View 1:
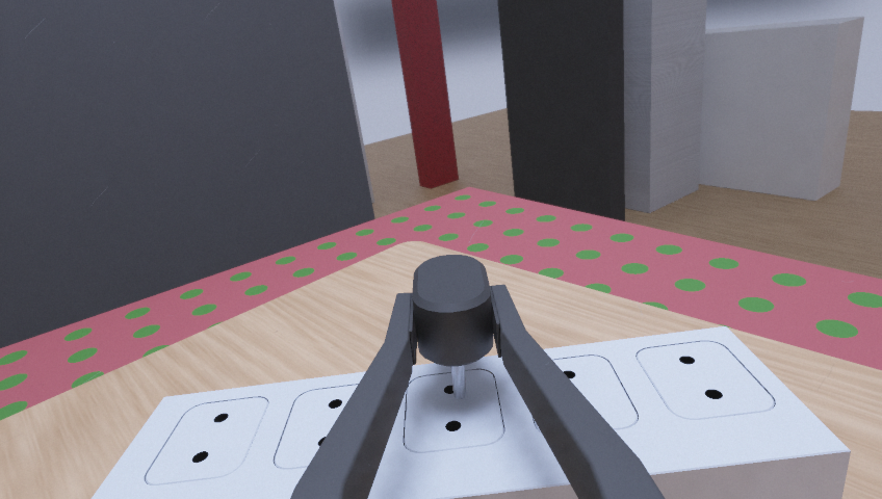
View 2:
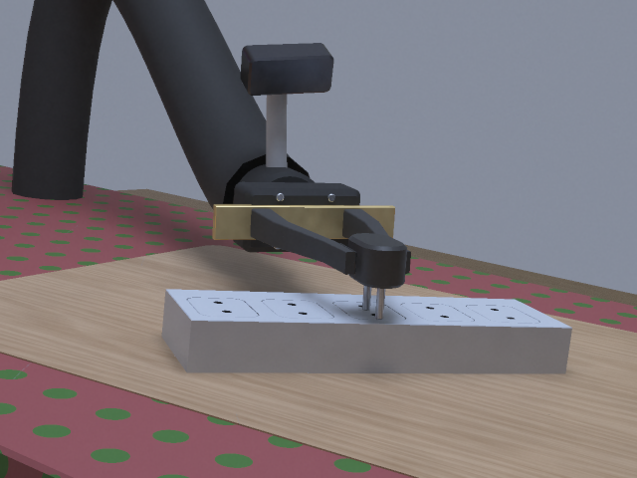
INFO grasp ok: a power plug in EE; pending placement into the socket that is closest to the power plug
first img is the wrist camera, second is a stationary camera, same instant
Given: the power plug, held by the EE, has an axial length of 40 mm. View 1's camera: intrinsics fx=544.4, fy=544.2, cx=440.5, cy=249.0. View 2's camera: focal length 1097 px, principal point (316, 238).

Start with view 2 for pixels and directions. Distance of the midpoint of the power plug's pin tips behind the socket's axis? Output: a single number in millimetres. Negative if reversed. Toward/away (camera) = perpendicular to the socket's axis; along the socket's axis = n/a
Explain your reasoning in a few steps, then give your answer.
View 2: bottom at (372, 314), socket at (368, 310)
View 1: bottom at (458, 379), socket at (452, 406)
Let g be the gap along the axis, d the offset away from view 2's camera, and s the offset to the right in view 2
s ≈ 2.2 mm
In view 2 it looks -1.7 mm out along the axis: 0.97 g + 0.22 d = -1.7
In view 1 it looks 8.8 mm out along the axis: 0.79 g - 0.55 d + 0.28 s = 8.8
Solving: g = 1.2 mm, d = -13.1 mm
Answer: -13.1

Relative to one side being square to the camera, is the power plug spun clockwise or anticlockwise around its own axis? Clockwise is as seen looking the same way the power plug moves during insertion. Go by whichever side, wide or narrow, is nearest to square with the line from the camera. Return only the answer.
anticlockwise

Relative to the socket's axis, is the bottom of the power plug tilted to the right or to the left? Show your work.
Bottom at (372, 314)
30 mm back along its center line: (376, 259)
If it were straight, that would be at (379, 259)
The difference has a component of 2.6 px to the left
At about 1.9 px/mm, that's 2.6 / 1.9 = 1.4 mm
Its top leans asin(1.4 / 30) = 3° that way, so its bottom points to the right
Answer: right

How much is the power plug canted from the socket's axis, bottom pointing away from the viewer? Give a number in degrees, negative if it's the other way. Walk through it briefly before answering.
If it were straight, the power plug would be seen about 77° from end-on
It's seen about 76° from end-on
Its top leans 77 - 76 = 1° toward the viewer, so its bottom points away from the viewer
Answer: +1

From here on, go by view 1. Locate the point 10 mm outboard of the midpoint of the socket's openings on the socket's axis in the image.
(448, 382)

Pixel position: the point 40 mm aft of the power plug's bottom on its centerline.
(450, 277)

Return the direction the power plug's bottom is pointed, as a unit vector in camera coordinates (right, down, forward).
[0.08, 0.92, 0.38]

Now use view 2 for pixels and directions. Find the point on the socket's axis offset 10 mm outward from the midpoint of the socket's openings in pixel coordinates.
(370, 292)

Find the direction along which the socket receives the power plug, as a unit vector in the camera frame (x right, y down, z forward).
[-0.10, 0.98, 0.16]

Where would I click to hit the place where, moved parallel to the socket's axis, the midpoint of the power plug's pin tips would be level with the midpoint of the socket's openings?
(372, 316)

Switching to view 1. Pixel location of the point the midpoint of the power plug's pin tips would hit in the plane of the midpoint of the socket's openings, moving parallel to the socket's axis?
(459, 382)
